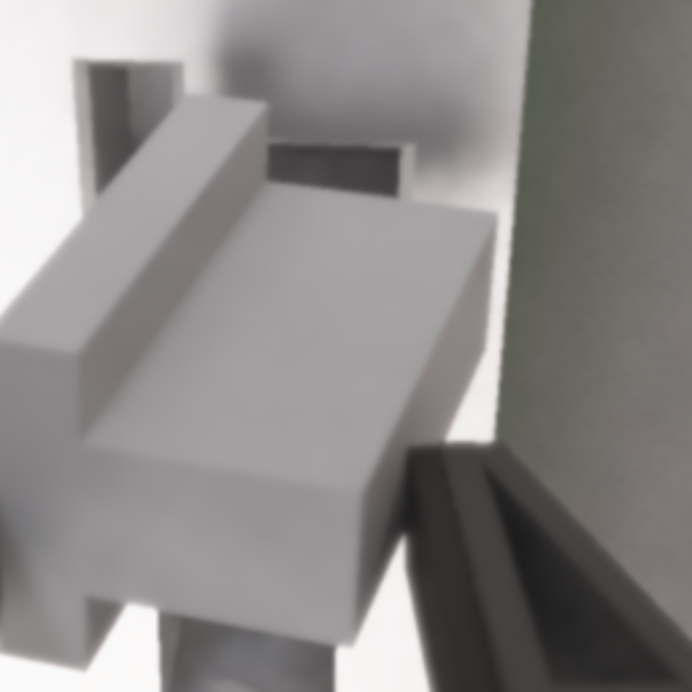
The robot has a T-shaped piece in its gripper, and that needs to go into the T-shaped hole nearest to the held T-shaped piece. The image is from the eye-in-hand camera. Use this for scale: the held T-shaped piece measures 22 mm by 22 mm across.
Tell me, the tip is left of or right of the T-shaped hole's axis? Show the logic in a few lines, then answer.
Tip at [336, 259], T-shaped hole at [243, 213]
Gap along the axis ≈ 6.7 mm
Pushed straight in, it lands at [343, 209]
Its miss has a component of 97.3 px right
Scale that way ≈ 13.79 px/mm
Offset = 97.3 / 13.79 = 7.1 mm
Final answer: Right

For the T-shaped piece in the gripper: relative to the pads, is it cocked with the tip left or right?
Right

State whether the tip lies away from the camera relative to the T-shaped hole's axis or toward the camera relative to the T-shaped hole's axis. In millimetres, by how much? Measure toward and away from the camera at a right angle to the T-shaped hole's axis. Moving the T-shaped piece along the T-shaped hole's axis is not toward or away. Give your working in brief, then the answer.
Tip at [336, 259], T-shaped hole at [243, 213]
Gap along the axis ≈ 6.7 mm
Pushed straight in, it lands at [343, 209]
Its miss has a component of 20.0 px toward the camera
Scale that way ≈ 11.85 px/mm
Offset = 20.0 / 11.85 = 1.7 mm
Final answer: Toward, 1.7 mm

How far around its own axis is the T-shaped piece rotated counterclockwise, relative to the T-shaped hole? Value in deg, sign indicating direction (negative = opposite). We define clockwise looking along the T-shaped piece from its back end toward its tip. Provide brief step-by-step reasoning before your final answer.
Across its tip, its midline runs from [186, 238] to [492, 282]
Matched to the T-shaped hole, that would run from [186, 238] to [492, 281]
So it's rolled about 0°
Final answer: 0

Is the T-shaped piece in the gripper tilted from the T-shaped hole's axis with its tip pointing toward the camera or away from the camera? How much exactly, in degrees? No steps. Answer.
Away, 5°

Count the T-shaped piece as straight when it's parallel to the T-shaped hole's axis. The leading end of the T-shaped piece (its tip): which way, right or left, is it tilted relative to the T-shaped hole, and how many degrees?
Right, 12°

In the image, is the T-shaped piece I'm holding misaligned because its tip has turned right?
Yes
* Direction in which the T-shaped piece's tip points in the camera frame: [0.35, -0.53, 0.77]
